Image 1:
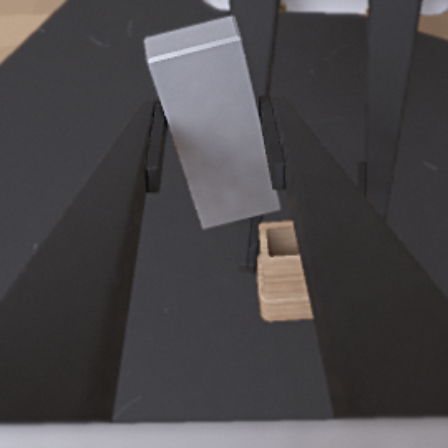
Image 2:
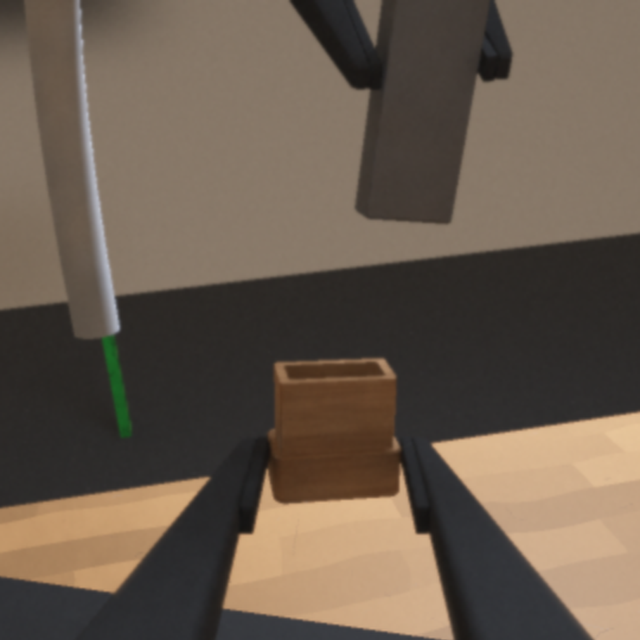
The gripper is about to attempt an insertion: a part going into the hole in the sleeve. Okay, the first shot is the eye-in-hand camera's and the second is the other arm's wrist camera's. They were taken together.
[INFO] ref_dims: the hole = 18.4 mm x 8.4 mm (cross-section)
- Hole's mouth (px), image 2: (334, 370)
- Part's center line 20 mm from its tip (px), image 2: (419, 108)
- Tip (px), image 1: (239, 208)
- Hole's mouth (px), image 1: (304, 239)

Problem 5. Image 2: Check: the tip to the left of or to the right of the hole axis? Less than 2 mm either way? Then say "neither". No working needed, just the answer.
Right

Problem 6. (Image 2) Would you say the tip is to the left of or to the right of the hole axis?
Right
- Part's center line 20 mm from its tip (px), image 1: (221, 145)
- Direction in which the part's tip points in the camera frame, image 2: [-0.12, 0.91, 0.39]
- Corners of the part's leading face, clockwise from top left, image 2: (356, 212), (435, 217), (448, 224), (367, 219)

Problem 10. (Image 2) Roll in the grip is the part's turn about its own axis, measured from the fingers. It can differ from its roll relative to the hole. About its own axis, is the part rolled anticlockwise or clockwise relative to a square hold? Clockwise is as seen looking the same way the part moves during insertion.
Anticlockwise
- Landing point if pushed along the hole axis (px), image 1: (248, 277)

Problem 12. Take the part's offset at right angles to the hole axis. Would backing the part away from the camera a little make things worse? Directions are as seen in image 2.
Yes
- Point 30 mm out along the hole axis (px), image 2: (336, 209)
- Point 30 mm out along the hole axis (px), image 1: (300, 159)

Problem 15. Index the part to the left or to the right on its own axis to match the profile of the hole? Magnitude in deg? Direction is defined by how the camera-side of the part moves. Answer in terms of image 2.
Left, 8°

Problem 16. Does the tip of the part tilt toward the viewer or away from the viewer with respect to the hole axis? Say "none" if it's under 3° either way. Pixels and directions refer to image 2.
none
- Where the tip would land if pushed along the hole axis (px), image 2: (396, 352)
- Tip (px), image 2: (402, 218)

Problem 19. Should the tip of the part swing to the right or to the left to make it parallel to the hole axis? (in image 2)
Right
